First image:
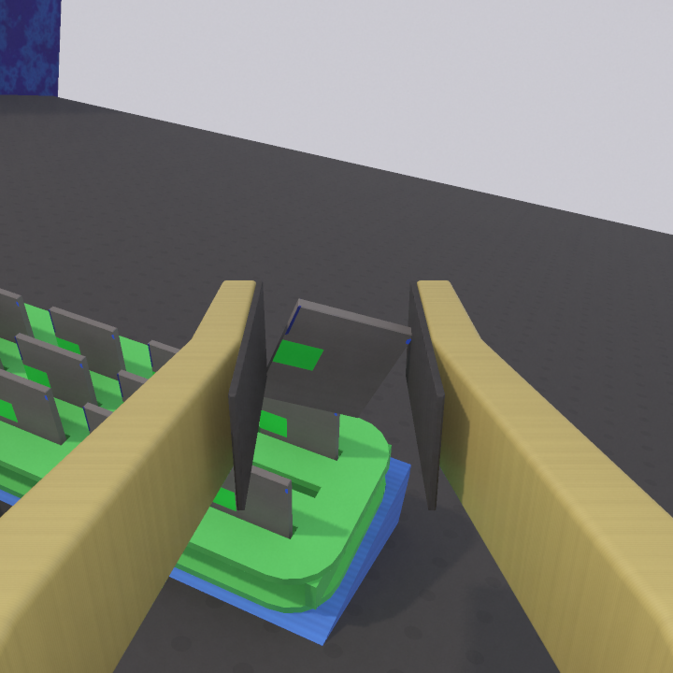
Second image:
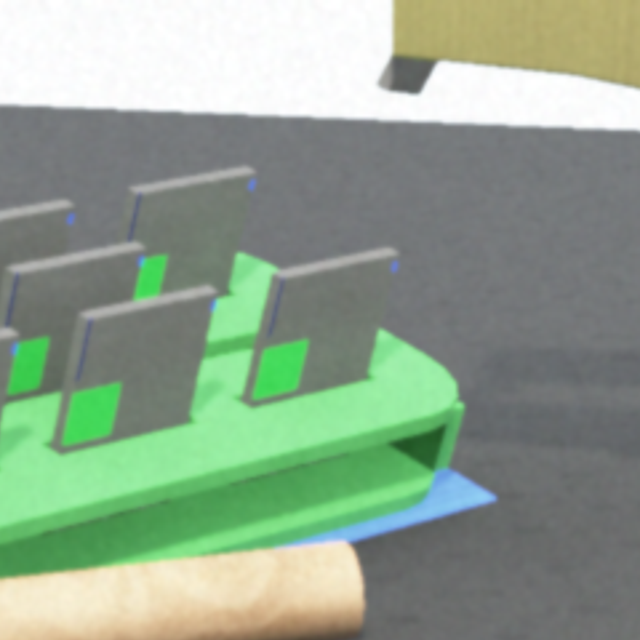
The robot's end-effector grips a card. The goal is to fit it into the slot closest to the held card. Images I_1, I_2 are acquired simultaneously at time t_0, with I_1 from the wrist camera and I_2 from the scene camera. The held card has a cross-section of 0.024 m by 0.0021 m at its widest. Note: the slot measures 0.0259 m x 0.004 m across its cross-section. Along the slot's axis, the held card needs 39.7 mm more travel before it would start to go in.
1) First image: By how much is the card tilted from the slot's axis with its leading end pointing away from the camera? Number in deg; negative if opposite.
12

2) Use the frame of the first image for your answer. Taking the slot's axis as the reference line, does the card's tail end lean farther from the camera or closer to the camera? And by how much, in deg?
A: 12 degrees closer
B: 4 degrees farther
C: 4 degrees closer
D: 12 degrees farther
A

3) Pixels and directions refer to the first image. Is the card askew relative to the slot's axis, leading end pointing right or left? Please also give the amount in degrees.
17 degrees left

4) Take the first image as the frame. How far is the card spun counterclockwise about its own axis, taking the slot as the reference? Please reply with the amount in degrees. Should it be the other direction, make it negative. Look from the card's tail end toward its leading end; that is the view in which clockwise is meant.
24

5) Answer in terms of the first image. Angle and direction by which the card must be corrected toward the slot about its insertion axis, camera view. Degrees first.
24° clockwise

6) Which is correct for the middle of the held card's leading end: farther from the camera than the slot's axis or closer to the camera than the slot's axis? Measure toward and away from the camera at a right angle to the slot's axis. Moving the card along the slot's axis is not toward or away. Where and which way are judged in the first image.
Closer

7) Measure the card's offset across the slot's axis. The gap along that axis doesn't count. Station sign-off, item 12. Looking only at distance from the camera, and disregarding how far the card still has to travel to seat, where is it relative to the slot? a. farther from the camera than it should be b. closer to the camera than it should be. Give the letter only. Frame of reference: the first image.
b

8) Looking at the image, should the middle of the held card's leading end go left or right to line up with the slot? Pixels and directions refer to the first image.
Left
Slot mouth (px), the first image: (275, 475)
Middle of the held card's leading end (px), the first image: (307, 403)
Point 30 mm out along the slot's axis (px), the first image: (272, 396)
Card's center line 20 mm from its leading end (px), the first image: (337, 352)
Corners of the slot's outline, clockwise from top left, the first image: (237, 455), (321, 486), (314, 497), (230, 464)
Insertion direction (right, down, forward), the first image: [-0.03, 0.77, 0.64]
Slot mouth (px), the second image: (234, 343)
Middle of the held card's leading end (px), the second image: (397, 91)
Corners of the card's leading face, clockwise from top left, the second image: (373, 85), (407, 90), (420, 97), (386, 93)
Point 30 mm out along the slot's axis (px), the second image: (280, 148)
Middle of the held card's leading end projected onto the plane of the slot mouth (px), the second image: (331, 349)
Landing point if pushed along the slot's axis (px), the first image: (307, 511)
